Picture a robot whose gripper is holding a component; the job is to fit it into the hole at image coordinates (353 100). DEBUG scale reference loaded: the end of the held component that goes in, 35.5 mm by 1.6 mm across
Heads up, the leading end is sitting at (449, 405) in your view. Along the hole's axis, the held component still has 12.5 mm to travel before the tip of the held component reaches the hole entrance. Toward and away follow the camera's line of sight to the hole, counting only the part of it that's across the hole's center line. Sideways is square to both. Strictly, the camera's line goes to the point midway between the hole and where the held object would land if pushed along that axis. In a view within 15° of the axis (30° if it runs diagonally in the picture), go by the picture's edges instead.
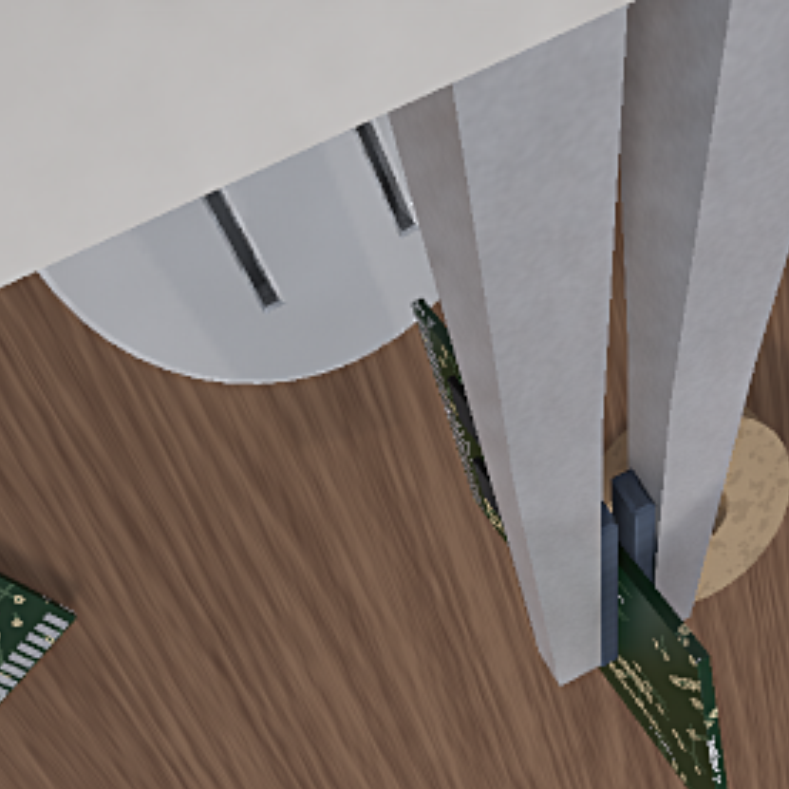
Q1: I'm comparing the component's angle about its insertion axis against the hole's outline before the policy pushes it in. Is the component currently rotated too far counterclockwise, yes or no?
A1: No.
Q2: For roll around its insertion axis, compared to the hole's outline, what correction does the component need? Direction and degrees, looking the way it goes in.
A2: Counterclockwise 4°
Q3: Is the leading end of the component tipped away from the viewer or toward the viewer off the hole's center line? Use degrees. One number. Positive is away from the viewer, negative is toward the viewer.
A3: -8
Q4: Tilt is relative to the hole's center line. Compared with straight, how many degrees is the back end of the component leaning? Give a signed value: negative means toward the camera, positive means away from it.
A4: +8°
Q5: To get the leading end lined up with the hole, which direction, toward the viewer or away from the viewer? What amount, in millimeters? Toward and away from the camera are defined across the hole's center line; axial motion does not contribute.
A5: toward, 32 mm
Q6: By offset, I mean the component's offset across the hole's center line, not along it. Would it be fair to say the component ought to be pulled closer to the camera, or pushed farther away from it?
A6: pulled
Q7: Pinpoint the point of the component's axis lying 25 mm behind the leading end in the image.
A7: (537, 519)
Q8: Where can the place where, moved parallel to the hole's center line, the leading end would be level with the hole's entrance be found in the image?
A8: (414, 362)
